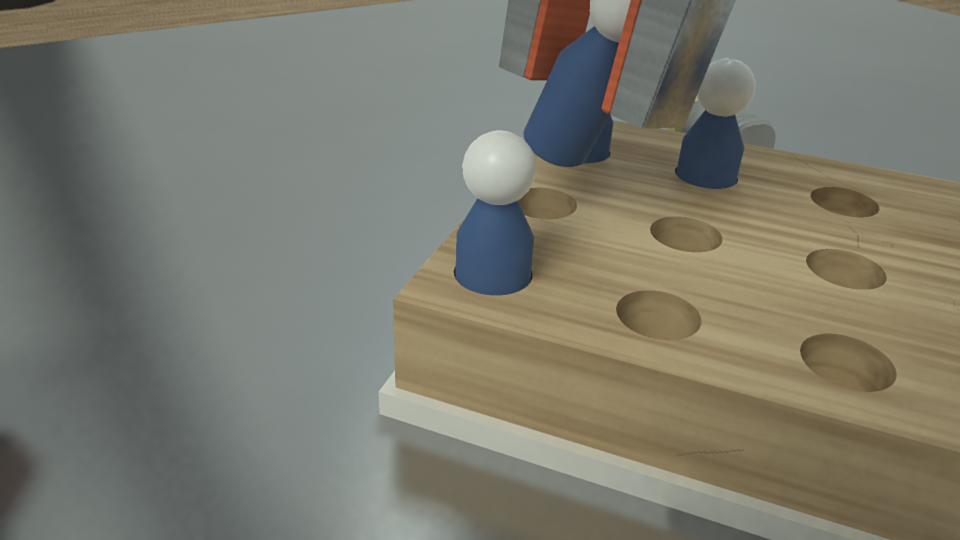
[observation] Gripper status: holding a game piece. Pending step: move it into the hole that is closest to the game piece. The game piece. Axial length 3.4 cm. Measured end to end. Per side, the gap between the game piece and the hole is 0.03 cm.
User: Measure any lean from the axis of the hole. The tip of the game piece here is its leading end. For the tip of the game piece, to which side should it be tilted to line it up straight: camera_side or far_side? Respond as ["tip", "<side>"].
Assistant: ["tip", "camera_side"]

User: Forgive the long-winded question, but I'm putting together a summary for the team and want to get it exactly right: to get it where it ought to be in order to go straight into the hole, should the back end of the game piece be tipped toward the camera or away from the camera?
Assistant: Away

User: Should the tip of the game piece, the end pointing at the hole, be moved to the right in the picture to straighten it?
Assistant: Yes

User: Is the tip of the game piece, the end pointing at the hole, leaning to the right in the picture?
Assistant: No

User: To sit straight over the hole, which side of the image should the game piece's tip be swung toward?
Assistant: Right

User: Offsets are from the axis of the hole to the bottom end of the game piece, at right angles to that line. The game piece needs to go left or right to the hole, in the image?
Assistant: Left

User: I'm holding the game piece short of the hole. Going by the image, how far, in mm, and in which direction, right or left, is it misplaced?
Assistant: 1.0 mm, right

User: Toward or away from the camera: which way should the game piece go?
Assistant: Away from the camera
